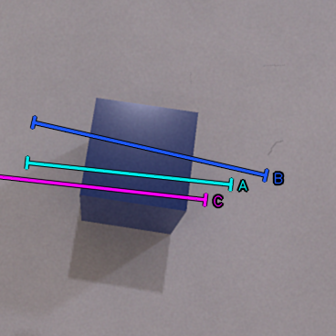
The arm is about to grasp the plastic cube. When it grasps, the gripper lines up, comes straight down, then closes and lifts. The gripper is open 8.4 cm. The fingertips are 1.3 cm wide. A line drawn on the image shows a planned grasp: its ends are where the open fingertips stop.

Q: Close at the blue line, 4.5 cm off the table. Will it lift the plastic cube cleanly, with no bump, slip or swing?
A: No
